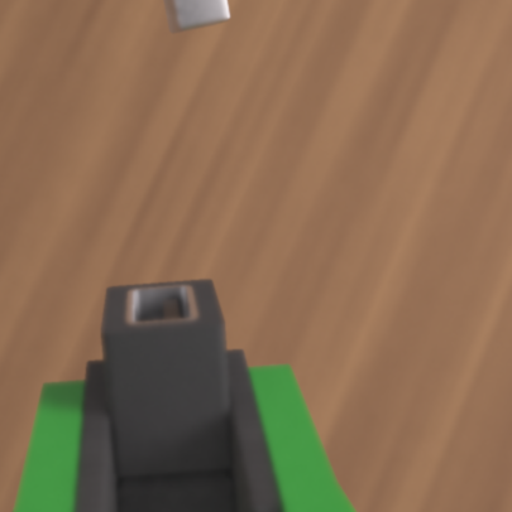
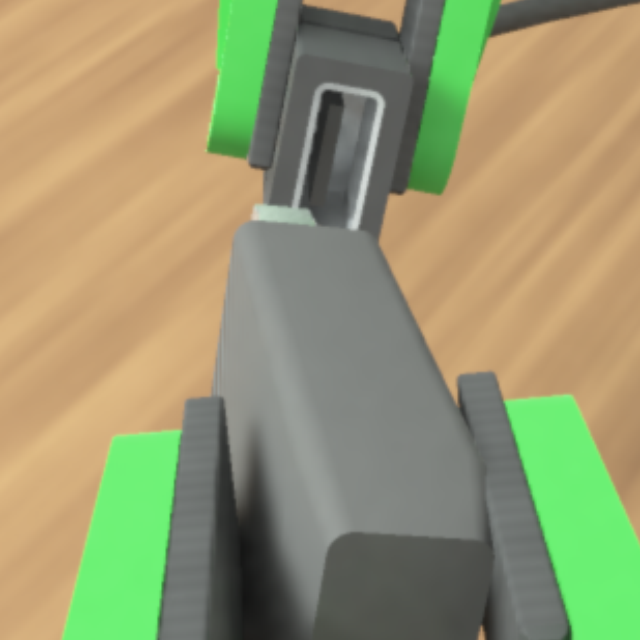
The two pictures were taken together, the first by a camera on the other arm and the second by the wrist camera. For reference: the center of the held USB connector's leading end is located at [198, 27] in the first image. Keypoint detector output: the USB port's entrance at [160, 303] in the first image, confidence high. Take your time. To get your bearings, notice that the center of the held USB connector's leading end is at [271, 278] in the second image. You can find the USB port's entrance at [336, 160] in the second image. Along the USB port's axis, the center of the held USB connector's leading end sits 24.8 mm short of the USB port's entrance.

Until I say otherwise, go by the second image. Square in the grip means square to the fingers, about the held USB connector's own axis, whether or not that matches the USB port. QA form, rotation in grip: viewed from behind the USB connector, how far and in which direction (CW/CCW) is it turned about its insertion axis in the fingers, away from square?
13.7° CW

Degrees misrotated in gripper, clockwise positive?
+13.7°

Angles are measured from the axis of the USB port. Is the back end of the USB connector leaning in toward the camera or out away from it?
away

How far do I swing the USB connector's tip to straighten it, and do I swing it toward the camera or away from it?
2.2°, away from the camera

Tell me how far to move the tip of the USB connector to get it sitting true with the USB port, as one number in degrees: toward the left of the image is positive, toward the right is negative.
-6.5°

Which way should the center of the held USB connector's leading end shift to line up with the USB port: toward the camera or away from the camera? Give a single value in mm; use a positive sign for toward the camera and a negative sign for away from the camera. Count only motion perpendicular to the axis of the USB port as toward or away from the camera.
+2.0

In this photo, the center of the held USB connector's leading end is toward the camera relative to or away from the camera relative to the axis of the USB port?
away

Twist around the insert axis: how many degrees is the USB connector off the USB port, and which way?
2.5°, counterclockwise

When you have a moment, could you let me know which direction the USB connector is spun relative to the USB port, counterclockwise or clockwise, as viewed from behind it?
Counterclockwise

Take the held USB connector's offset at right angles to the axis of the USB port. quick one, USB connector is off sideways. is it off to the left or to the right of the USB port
to the left

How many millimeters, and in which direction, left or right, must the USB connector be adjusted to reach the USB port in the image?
6.1 mm, right
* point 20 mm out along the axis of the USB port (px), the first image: [143, 86]
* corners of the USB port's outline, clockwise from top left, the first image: [133, 290], [186, 286], [192, 318], [132, 323]
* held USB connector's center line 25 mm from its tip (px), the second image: [315, 419]
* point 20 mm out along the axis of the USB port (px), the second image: [345, 230]
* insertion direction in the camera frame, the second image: [-0.04, -0.35, 0.94]
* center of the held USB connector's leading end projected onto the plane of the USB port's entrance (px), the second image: [271, 185]
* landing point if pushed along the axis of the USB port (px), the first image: [216, 291]

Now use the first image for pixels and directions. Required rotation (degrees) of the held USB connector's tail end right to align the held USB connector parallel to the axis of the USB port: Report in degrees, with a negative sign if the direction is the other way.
+6.8

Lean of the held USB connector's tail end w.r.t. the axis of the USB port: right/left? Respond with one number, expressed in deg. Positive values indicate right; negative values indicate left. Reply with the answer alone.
-6.8
